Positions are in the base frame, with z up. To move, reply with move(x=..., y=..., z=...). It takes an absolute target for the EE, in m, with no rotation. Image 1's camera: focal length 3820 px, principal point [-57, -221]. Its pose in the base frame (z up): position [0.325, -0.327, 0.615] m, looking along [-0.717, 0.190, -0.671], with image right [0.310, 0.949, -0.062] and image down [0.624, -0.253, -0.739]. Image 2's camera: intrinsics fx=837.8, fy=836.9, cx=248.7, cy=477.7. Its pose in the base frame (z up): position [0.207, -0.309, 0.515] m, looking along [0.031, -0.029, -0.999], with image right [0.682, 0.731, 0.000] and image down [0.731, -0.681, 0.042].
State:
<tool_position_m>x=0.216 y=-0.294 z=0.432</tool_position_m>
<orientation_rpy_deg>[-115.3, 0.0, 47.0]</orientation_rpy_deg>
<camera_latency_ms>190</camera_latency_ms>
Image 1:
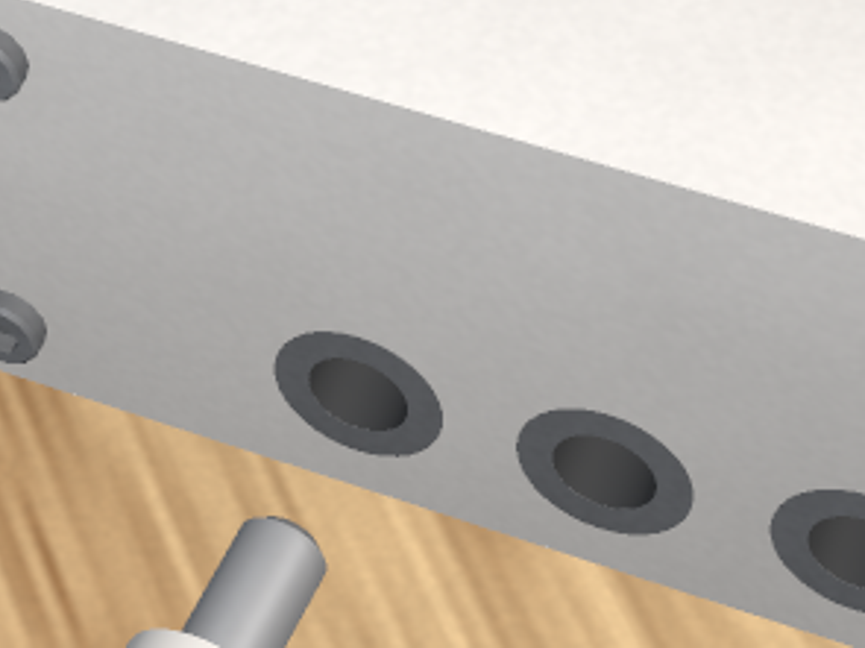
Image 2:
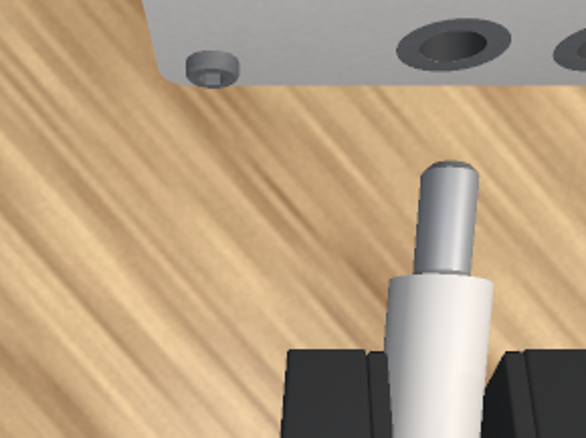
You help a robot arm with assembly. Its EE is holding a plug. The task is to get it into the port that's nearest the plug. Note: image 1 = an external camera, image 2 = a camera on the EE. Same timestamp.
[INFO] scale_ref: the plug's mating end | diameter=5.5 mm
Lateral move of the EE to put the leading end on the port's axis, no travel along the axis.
move(x=0.216, y=-0.294, z=0.432)
